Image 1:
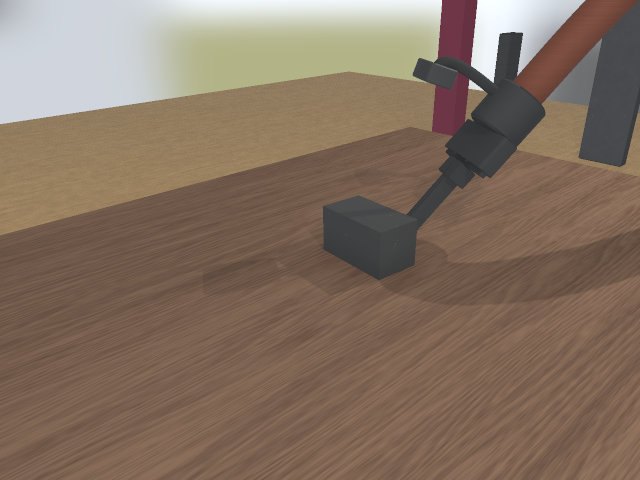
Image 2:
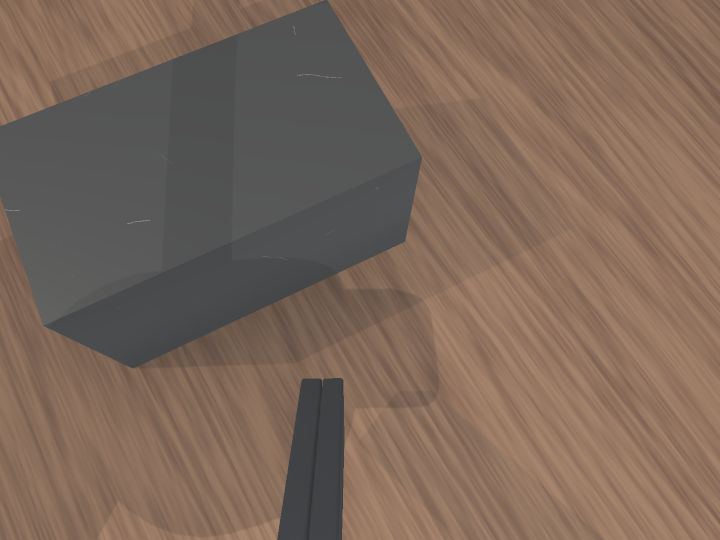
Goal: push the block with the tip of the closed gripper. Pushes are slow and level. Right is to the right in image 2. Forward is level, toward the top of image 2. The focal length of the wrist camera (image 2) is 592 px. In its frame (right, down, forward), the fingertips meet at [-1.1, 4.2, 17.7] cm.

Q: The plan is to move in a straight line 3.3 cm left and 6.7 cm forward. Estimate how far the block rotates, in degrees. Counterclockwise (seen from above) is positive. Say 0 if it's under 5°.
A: 0

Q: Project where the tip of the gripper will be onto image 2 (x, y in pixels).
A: [229, 204]

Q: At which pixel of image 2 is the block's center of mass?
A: [223, 195]

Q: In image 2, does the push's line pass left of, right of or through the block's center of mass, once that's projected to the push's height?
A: Through it
